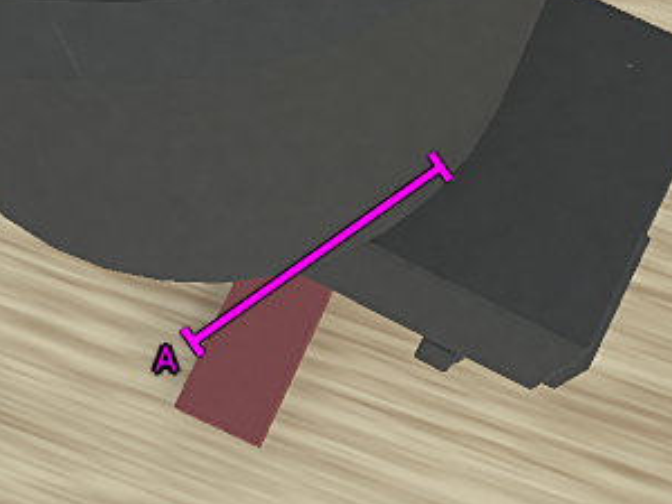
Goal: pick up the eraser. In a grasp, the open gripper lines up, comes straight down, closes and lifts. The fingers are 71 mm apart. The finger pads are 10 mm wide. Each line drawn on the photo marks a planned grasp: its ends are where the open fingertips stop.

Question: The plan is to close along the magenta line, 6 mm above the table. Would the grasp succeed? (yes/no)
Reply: no
